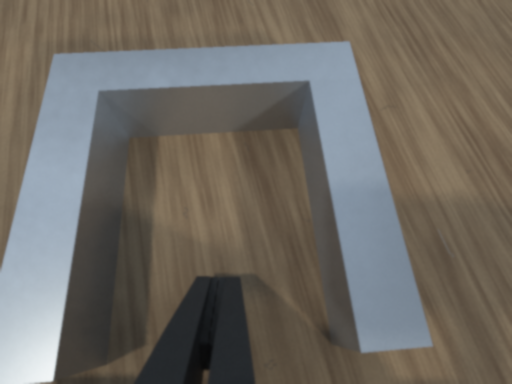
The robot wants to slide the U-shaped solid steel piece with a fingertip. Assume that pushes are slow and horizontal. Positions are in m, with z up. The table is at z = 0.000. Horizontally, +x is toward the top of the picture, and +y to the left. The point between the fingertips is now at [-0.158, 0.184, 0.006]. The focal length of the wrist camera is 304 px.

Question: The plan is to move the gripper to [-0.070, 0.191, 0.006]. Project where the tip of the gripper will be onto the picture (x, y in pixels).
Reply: [213, 75]

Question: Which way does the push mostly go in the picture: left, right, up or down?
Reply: up

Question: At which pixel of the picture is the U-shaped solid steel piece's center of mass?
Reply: [211, 162]

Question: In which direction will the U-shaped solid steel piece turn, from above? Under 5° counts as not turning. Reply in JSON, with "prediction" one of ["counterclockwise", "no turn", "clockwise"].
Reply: {"prediction": "no turn"}
